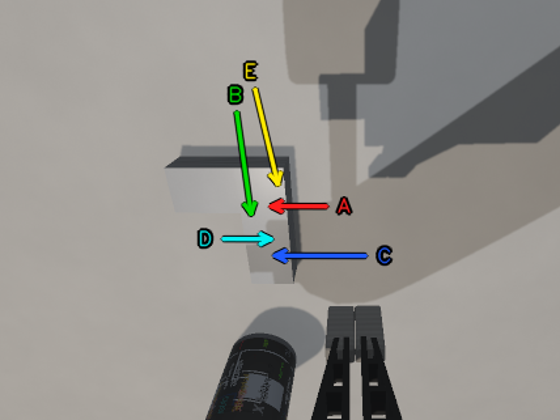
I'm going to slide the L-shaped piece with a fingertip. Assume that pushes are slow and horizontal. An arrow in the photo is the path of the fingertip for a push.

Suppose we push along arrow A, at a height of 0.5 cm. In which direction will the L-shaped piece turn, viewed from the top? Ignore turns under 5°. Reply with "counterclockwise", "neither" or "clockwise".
neither
